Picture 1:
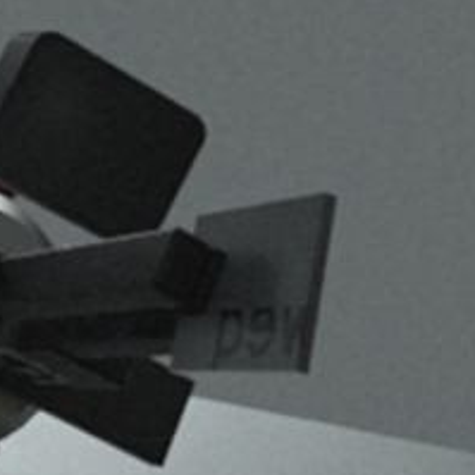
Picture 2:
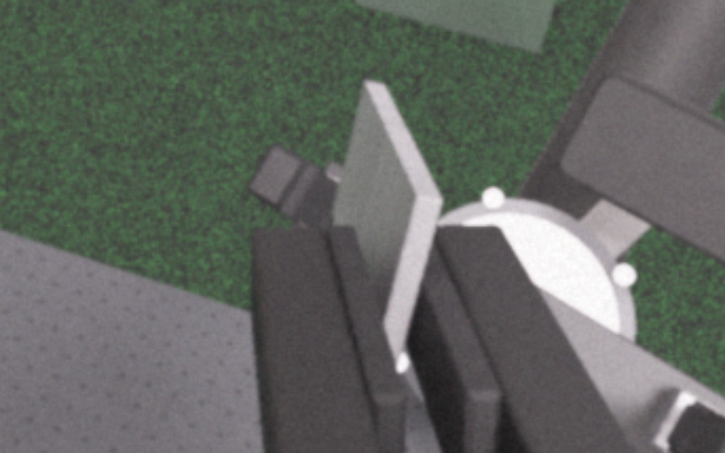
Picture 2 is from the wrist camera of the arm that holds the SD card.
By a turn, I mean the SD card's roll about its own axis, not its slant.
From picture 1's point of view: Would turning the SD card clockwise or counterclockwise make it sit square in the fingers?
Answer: clockwise
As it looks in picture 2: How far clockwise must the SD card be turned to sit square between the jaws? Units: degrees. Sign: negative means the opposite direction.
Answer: -13
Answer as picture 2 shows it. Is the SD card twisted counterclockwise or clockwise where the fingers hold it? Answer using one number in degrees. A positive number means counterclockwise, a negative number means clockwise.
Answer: -13
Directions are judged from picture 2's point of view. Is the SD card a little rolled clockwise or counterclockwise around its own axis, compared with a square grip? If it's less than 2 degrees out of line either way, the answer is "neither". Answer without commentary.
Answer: clockwise
